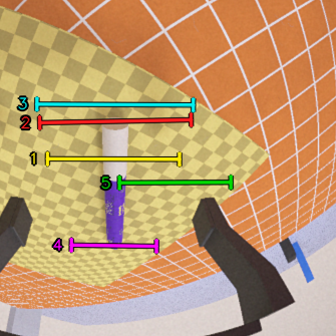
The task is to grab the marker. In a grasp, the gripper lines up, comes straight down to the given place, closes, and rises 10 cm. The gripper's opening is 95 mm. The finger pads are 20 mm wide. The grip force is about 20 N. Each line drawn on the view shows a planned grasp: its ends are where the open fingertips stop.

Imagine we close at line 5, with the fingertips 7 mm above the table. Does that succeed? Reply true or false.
false
